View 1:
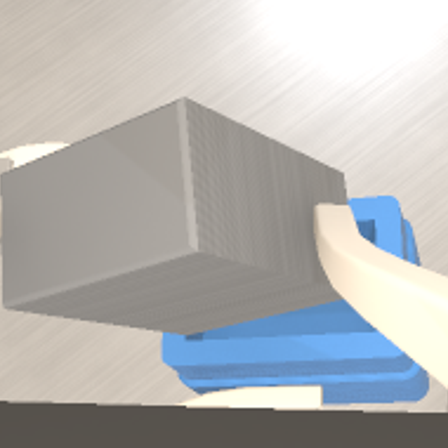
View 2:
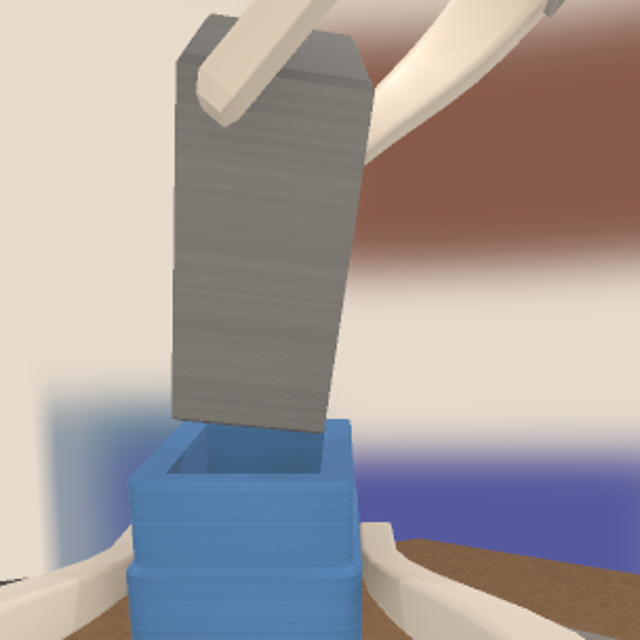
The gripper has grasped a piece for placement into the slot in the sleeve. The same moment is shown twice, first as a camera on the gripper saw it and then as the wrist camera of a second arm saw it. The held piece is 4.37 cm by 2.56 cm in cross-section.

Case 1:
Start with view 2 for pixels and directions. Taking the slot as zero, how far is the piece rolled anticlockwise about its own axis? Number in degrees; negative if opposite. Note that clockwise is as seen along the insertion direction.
4

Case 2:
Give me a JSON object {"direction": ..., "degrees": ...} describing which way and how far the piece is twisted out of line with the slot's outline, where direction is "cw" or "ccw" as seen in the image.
{"direction": "ccw", "degrees": 4}

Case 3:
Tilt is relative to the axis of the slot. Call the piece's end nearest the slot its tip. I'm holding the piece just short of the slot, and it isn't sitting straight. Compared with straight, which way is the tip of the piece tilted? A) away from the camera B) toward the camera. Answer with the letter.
A

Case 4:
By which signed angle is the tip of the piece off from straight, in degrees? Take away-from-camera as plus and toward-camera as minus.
+21°

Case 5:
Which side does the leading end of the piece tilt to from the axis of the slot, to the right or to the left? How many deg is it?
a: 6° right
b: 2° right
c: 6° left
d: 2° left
c

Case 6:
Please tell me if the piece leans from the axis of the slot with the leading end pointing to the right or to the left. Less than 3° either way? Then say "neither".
Left

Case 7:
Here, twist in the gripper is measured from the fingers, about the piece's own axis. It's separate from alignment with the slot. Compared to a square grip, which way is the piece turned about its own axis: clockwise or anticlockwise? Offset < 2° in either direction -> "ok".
Anticlockwise
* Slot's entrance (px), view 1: [279, 280]
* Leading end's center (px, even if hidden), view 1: [264, 258]
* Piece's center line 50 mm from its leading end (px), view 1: [103, 212]
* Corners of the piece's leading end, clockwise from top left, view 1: [183, 229], [342, 179], [358, 291], [192, 330]
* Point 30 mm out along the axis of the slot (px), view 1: [246, 233]
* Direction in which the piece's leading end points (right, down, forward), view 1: [0.60, 0.20, 0.78]
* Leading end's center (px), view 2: [253, 369]
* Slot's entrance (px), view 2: [256, 445]
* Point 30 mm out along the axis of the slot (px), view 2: [251, 285]
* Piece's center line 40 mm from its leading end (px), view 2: [271, 145]
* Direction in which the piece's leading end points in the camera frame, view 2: [-0.14, 0.78, 0.61]
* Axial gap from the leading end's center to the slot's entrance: 14.8 mm
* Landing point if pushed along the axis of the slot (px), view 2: [255, 445]
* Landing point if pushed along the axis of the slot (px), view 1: [279, 280]
